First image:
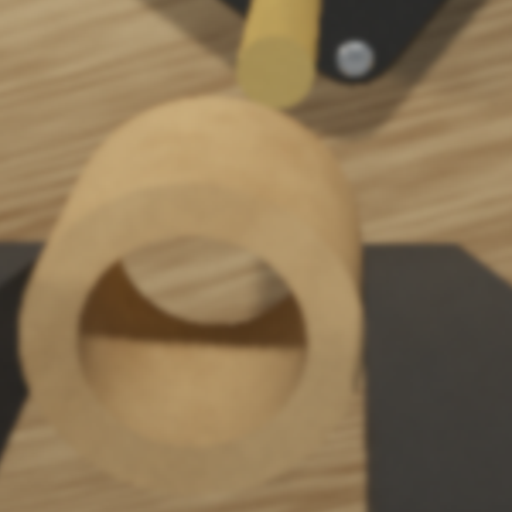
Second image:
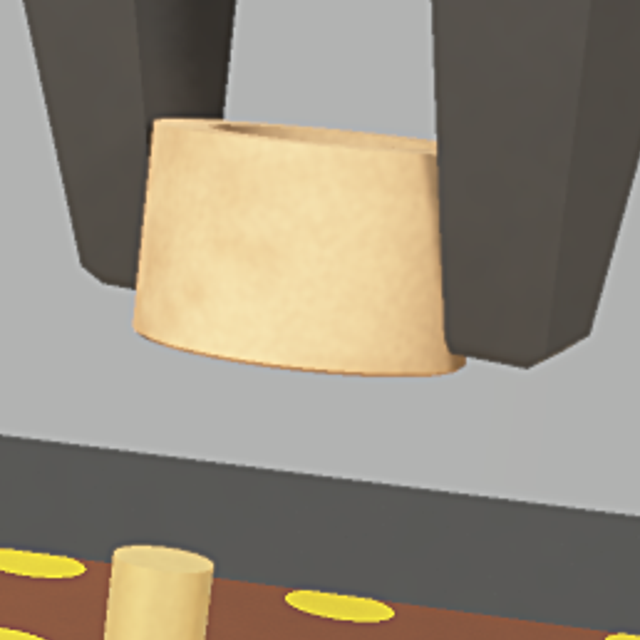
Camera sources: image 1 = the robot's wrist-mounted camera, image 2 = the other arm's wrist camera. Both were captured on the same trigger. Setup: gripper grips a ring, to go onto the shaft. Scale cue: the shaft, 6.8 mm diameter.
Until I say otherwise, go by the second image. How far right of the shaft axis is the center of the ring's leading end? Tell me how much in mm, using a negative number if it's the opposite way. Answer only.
7.2
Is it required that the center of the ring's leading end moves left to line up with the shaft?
yes
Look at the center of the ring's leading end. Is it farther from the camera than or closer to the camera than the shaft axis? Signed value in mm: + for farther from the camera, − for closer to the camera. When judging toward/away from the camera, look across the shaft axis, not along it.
4.2
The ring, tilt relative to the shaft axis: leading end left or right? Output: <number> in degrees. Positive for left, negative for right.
0
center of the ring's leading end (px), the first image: [214, 233]
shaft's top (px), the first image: [275, 72]
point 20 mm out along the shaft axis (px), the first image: [258, 171]
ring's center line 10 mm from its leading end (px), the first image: [200, 304]
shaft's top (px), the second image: [163, 559]
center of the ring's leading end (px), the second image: [296, 346]
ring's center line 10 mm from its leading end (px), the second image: [313, 202]
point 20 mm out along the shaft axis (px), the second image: [196, 272]
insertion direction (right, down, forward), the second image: [-0.08, 0.98, 0.16]
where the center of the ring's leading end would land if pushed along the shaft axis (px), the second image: [270, 559]
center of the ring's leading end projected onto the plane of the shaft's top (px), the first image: [233, 150]
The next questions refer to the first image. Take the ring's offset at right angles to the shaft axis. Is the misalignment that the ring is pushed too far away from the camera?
Yes
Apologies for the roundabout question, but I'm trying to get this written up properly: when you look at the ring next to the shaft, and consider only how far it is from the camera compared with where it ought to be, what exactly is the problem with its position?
It's too far from the camera
